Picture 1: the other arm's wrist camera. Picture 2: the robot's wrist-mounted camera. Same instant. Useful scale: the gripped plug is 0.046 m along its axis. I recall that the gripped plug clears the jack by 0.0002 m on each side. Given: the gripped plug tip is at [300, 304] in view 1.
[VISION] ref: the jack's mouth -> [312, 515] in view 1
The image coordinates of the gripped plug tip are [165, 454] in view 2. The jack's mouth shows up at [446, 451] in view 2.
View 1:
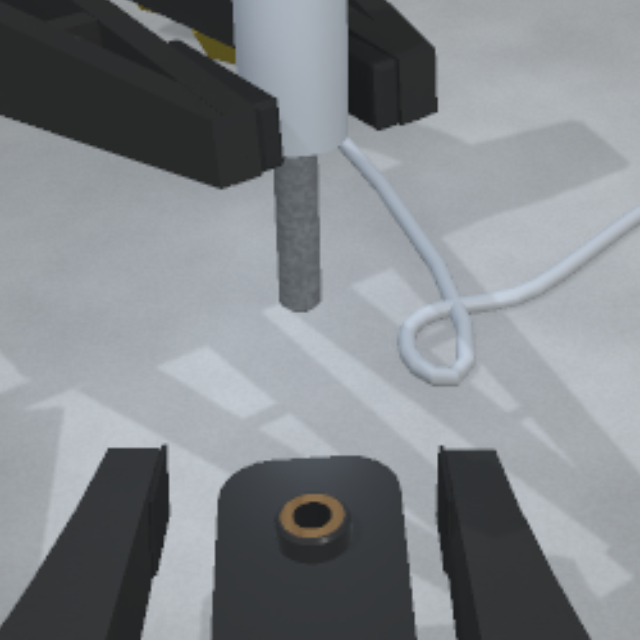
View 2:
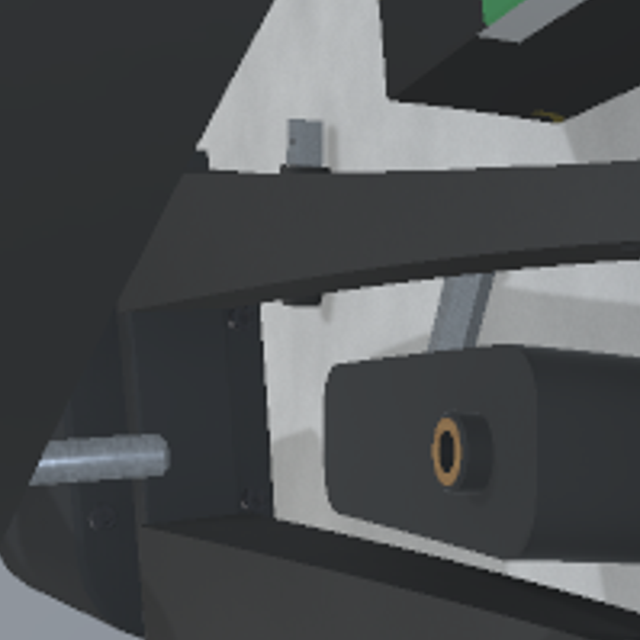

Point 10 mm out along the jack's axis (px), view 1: [306, 445]
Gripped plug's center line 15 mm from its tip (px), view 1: [295, 163]
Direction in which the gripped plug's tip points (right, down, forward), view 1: [-0.03, 0.82, 0.57]
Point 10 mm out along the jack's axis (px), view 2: [352, 449]
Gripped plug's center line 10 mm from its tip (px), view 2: [59, 461]
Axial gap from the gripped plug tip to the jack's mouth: 28.2 mm
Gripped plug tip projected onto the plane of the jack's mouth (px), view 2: [443, 456]
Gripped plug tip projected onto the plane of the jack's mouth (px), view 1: [317, 519]
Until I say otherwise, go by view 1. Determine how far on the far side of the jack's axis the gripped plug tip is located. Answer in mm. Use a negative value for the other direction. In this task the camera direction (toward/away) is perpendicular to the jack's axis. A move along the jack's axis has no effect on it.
-0.7
